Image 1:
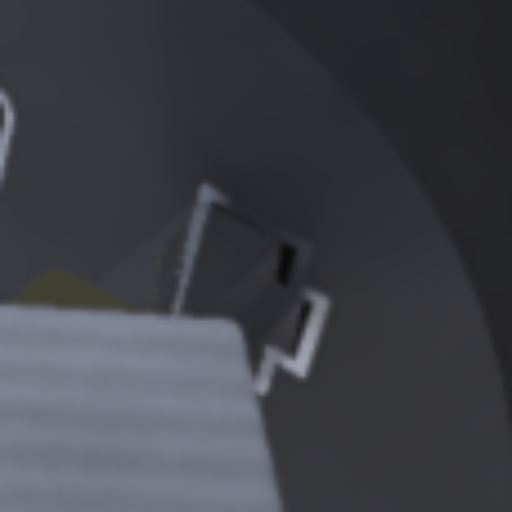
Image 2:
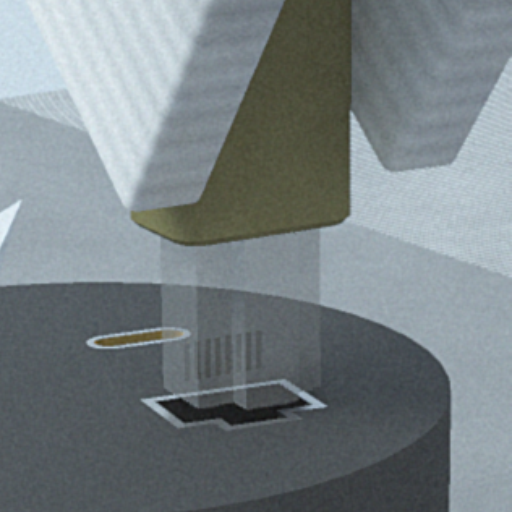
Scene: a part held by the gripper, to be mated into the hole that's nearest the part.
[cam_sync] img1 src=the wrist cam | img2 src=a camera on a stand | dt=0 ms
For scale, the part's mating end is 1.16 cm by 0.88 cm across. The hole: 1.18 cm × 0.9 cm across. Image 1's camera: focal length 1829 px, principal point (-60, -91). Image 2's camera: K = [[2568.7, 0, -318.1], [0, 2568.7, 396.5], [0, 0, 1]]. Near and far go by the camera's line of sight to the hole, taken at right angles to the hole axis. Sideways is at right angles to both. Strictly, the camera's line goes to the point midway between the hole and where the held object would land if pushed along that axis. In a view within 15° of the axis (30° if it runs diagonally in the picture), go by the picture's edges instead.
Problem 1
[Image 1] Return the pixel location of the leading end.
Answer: (227, 286)
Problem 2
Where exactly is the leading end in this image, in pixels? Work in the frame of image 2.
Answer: (241, 390)
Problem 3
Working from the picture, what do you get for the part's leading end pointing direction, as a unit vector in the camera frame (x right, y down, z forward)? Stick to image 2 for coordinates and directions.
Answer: [0.08, 0.95, 0.30]
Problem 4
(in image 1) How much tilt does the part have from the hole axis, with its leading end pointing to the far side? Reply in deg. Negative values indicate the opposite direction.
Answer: 0
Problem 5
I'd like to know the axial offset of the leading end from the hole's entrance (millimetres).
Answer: 1.1 mm
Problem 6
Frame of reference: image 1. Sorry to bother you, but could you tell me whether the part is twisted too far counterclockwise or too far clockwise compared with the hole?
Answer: Counterclockwise
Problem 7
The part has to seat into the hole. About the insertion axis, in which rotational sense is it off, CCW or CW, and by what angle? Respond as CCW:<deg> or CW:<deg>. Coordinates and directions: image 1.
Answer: CCW:4
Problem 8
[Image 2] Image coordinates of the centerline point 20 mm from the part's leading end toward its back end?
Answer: (238, 165)
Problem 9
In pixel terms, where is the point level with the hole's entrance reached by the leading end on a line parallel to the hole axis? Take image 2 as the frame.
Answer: (241, 401)
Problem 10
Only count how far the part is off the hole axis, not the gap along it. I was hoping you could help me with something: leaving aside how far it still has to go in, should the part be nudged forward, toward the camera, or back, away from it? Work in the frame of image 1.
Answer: back
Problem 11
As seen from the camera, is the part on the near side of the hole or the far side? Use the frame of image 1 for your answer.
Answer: near
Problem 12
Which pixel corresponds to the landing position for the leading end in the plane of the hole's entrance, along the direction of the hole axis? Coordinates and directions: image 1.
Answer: (235, 279)
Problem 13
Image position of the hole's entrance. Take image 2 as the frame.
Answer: (232, 403)
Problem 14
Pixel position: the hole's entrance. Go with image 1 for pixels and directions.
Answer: (234, 290)
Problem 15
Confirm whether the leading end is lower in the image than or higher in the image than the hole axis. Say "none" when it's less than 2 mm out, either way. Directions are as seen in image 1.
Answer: none
